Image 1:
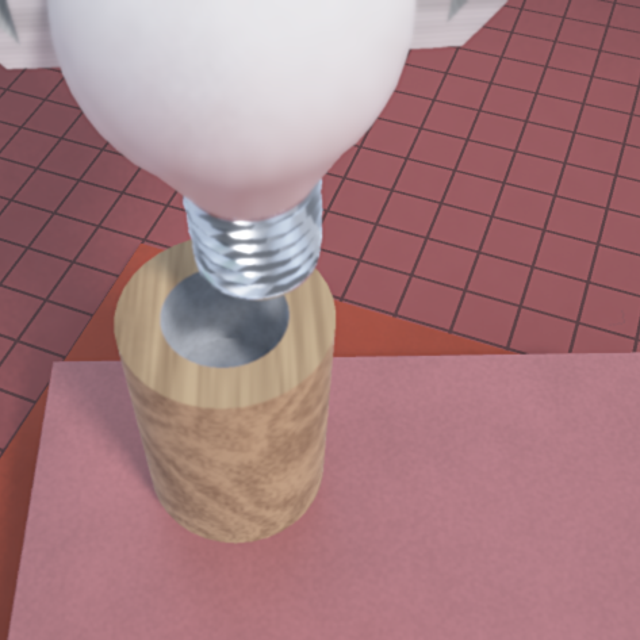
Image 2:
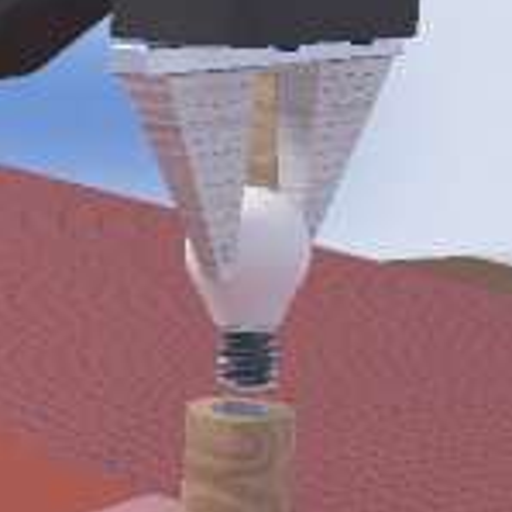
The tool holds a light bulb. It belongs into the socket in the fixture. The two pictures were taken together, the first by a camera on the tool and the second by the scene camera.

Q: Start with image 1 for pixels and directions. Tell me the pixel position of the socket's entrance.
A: [224, 315]
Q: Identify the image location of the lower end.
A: [258, 251]
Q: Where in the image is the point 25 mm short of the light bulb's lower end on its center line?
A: [238, 70]
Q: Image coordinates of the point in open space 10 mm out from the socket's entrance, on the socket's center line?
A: [219, 254]
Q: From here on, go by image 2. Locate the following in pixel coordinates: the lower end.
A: [247, 386]
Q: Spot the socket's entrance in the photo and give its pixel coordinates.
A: [241, 409]
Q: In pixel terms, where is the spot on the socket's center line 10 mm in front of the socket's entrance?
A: [244, 366]
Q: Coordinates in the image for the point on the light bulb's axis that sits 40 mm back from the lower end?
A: [247, 208]
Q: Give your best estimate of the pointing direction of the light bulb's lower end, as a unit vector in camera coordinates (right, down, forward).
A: [0.01, 1.00, 0.09]
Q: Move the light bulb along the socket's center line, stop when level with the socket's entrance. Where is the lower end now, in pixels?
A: [245, 414]
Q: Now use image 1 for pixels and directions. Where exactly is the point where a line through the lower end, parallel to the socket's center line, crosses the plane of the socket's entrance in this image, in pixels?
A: [259, 289]
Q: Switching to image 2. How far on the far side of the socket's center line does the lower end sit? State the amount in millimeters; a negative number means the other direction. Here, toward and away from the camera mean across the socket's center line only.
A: -5.3
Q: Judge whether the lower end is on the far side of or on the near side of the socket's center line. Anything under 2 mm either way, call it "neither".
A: Near side
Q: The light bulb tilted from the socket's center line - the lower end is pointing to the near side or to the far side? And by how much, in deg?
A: Near side, 5°
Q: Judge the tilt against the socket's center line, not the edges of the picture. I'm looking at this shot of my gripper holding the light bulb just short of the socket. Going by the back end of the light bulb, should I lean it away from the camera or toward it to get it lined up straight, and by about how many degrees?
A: Toward the camera, 5°
